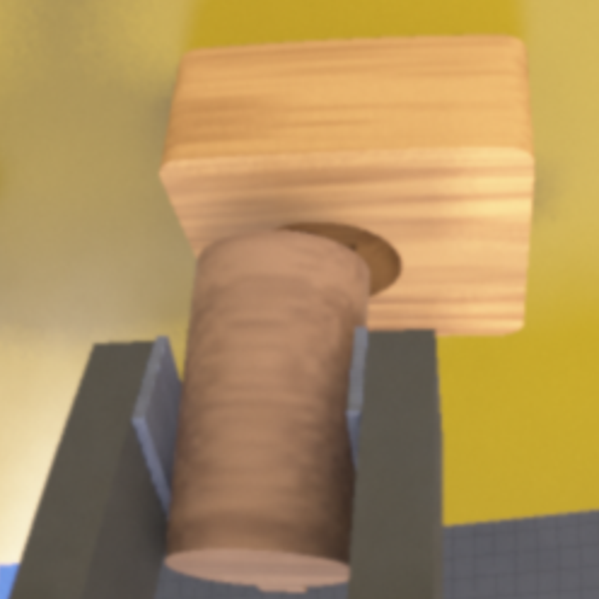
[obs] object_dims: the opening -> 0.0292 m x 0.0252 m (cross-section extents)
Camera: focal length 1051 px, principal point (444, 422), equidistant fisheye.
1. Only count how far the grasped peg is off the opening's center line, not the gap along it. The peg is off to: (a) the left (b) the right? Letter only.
a

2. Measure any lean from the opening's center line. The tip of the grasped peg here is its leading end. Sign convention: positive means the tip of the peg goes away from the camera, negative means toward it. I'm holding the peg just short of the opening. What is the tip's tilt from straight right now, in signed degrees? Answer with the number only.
-4

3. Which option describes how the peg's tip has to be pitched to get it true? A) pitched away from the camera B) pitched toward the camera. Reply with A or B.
A

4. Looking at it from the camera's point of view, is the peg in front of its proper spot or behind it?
front

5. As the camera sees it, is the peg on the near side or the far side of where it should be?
the near side
